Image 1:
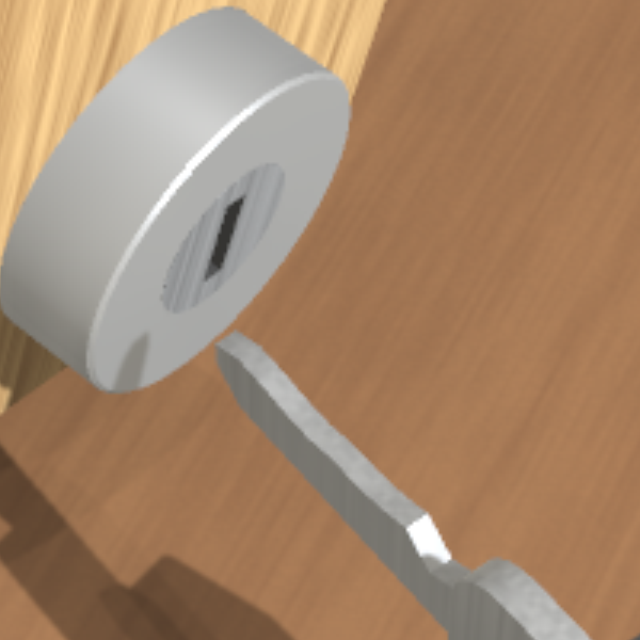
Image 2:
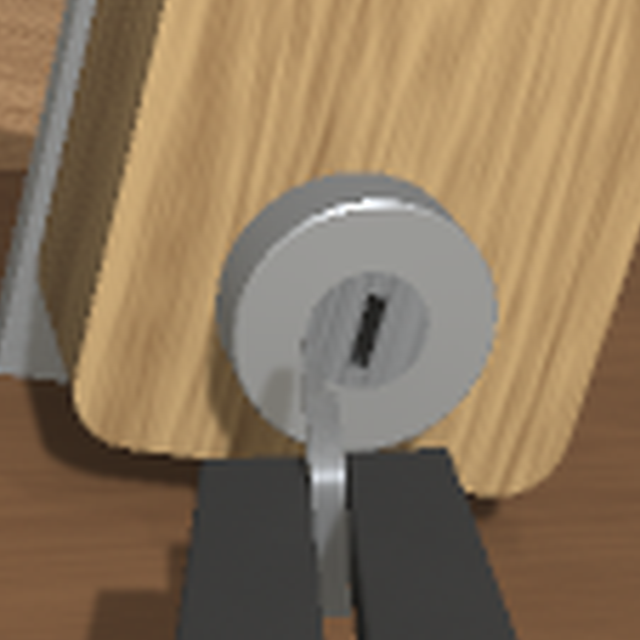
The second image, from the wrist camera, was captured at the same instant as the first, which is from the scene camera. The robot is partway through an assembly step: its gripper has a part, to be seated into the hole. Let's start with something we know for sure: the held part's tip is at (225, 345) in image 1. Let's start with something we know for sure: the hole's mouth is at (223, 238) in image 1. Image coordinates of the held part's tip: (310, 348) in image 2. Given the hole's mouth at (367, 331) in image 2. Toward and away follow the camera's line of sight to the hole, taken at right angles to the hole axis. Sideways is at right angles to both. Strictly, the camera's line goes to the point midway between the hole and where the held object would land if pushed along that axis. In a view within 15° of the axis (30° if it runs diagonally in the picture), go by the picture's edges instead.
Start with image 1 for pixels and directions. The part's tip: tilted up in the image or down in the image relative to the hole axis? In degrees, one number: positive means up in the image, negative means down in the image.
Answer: 9
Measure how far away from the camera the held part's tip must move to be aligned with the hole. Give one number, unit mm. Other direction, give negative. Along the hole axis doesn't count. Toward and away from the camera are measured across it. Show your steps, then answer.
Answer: Image 1: tip at (225, 345), hole at (223, 238)
Image 2: tip at (310, 348), hole at (367, 331)
Let g be the gap along the axis, d the offset away from image 1's camera, and s the offset downward in image 1
s ≈ 6.6 mm
In image 1 it looks 5.2 mm out along the axis: 0.94 g + 0.33 d = 5.2
In image 2 it looks -1.8 mm out along the axis: 0.48 g + 0.88 d - 0.05 s = -1.8
Solving: g = 7.6 mm, d = -5.8 mm
Answer: 5.8
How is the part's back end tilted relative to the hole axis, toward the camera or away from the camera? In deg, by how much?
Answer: Toward, 8 degrees
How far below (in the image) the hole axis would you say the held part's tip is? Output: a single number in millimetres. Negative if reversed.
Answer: 6.6
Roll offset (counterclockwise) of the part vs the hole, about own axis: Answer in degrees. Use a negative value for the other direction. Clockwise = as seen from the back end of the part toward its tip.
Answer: 17
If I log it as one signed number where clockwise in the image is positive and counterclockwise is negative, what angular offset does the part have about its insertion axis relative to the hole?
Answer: -17°
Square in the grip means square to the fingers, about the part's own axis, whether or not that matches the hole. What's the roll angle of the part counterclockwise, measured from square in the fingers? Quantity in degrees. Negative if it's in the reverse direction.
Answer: 0
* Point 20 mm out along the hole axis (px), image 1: (420, 384)
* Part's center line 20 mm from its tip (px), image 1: (391, 523)
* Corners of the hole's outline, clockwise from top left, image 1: (226, 206), (245, 193), (220, 269), (202, 283)
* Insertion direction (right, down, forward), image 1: [-0.67, -0.58, 0.46]
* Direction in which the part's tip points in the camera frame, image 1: [-0.51, -0.67, 0.54]
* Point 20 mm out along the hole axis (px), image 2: (417, 408)
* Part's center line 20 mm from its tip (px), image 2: (318, 424)
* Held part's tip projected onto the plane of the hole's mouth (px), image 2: (294, 320)
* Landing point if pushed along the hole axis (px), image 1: (152, 289)
